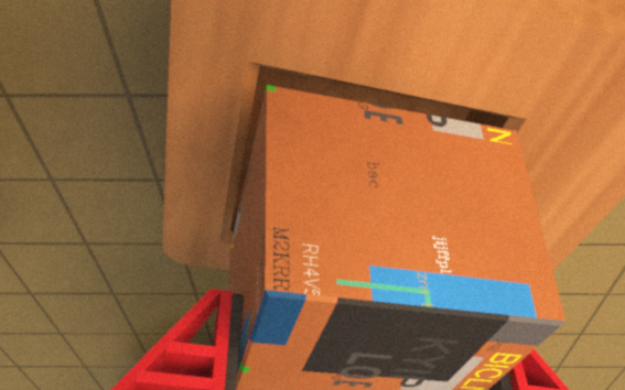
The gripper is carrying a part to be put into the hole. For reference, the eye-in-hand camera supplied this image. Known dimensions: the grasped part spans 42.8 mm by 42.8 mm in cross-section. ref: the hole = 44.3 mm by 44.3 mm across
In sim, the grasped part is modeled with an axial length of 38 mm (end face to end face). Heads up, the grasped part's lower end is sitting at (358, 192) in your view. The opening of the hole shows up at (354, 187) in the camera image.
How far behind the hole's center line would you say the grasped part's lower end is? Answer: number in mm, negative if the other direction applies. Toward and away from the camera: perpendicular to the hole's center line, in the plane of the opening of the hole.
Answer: -3.1

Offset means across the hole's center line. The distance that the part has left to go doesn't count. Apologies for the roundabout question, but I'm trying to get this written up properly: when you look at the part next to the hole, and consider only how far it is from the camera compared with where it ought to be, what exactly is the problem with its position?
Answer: It's too close to the camera

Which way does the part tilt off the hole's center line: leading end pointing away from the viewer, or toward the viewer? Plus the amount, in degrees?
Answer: toward, 1 degree

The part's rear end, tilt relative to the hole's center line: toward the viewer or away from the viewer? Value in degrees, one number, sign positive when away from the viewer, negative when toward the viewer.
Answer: 1

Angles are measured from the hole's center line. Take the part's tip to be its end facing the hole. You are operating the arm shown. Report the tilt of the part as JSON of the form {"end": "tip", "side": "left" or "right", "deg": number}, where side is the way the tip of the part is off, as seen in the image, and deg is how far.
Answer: {"end": "tip", "side": "left", "deg": 3}

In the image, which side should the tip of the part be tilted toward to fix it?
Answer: Right

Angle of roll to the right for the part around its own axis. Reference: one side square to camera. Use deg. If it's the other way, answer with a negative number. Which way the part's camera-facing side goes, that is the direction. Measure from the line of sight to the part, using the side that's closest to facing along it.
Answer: 20

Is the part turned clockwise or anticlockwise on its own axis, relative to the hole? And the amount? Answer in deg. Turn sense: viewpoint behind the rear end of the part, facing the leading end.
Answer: clockwise, 1 degree

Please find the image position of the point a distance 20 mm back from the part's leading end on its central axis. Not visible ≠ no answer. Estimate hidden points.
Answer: (366, 281)

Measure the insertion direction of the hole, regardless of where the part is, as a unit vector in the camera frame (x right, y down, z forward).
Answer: [0.00, -0.86, 0.51]

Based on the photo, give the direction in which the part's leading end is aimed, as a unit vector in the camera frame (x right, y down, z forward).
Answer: [-0.05, -0.86, 0.50]

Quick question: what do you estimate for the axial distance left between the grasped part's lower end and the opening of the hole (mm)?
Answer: 4.0 mm

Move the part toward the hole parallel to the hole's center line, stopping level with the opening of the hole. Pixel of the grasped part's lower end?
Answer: (358, 176)

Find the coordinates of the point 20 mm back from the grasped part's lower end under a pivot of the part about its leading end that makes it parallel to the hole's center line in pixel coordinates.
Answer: (360, 280)
